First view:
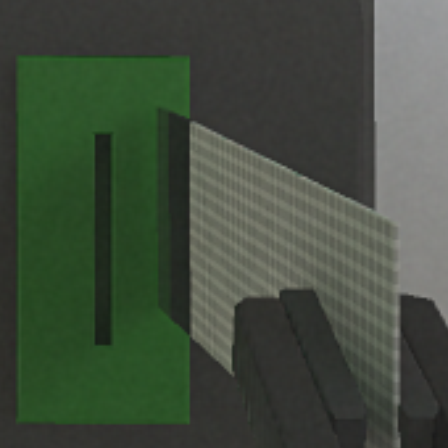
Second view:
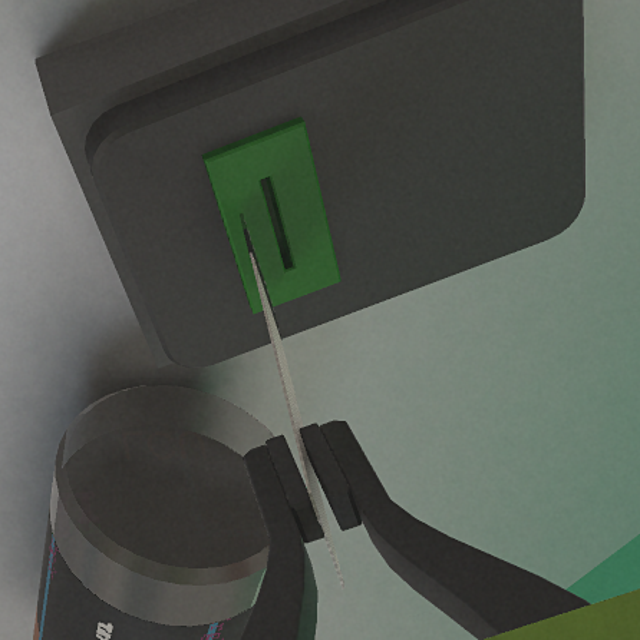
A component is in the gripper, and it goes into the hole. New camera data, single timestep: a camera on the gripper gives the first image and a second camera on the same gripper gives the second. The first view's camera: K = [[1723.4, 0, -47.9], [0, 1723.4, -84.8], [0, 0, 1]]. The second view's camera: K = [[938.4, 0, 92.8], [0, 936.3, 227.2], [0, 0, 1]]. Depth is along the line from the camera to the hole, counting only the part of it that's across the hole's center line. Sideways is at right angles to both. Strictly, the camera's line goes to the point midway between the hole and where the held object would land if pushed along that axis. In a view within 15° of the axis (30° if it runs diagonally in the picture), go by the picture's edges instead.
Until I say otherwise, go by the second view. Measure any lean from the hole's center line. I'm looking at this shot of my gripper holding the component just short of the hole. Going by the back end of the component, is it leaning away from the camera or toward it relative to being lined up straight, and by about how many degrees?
Toward the camera, 5°
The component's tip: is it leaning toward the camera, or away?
away
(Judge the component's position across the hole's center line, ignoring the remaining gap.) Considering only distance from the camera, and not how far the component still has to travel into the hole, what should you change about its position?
Move it closer to the camera
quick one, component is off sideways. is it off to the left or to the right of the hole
to the left
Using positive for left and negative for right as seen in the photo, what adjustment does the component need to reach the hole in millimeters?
-5.4 mm
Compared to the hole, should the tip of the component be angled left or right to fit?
Left.
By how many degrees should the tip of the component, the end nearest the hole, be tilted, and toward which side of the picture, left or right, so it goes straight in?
8° to the left
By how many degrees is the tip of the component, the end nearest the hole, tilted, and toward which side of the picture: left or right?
8° to the right
